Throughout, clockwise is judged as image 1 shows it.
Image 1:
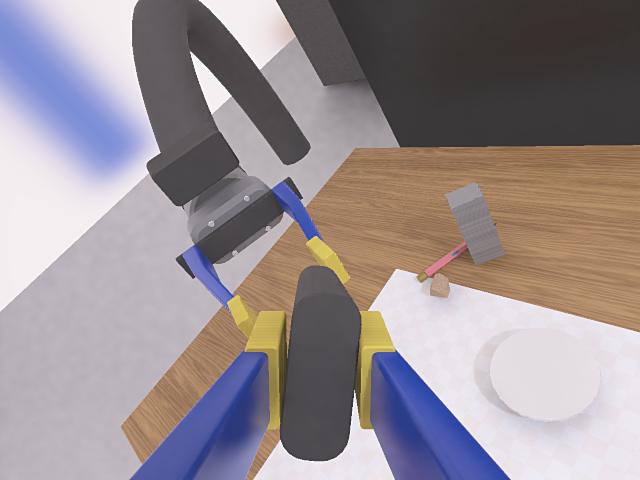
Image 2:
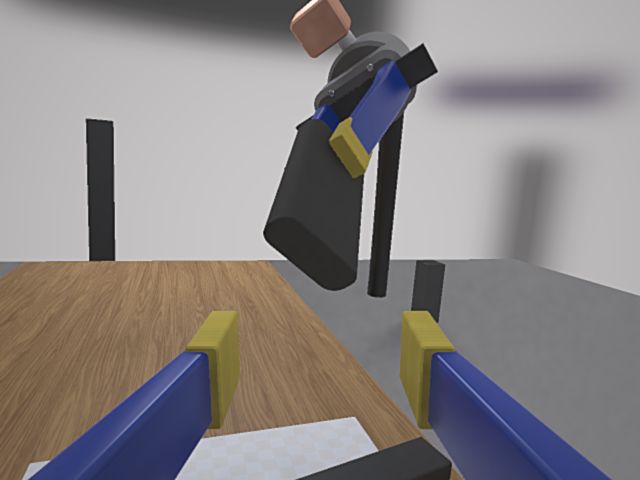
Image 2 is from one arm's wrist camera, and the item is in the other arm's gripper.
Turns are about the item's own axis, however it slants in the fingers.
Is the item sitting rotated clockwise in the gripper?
yes
